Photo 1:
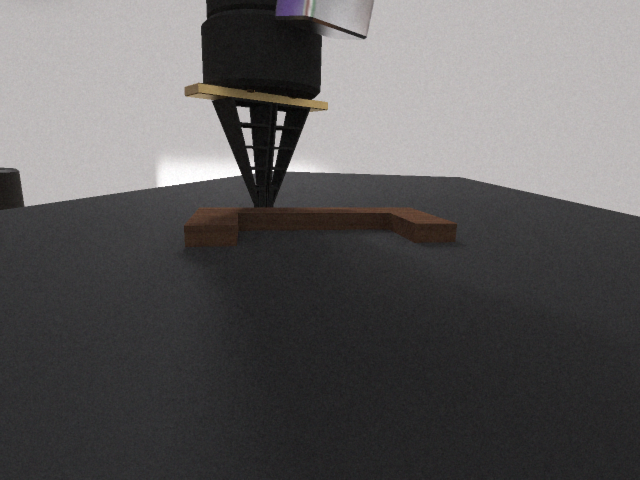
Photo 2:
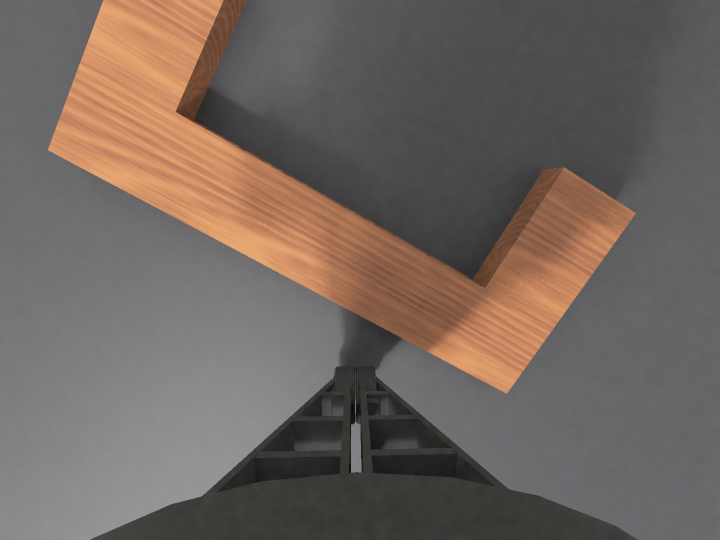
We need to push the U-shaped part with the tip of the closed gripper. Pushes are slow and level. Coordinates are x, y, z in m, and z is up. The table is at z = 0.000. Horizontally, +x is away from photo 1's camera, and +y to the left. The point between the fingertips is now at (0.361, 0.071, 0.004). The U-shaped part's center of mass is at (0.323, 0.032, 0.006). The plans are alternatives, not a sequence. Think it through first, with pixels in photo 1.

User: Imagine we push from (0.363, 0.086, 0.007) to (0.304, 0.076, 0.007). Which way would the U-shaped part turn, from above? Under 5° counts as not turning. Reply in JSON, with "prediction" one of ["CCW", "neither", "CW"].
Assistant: Center of mass: (316, 221)
Path: (244, 208) to (242, 222)
Looking along the push, its line passes 0.046 m right of the center of mass.
Pushing on the right turns it counterclockwise.
Answer: {"prediction": "CCW"}

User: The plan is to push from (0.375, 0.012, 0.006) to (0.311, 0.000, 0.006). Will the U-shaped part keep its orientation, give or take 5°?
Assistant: Center of mass: (316, 221)
Path: (342, 209) to (368, 224)
Looking along the push, its line passes 0.029 m left of the center of mass.
Pushing on the left turns it clockwise.
Answer: No.

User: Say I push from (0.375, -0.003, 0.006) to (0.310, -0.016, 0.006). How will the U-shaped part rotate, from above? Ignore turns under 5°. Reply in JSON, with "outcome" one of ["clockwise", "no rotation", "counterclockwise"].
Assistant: Center of mass: (316, 221)
Path: (361, 209) to (393, 225)
Looking along the push, its line passes 0.044 m left of the center of mass.
Pushing on the left turns it clockwise.
Answer: {"outcome": "clockwise"}

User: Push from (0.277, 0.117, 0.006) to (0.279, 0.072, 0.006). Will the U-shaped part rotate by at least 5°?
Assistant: Center of mass: (316, 221)
Path: (153, 230) to (240, 231)
Looking along the push, its line passes 0.042 m right of the center of mass.
Pushing on the right turns it counterclockwise.
Answer: Yes.
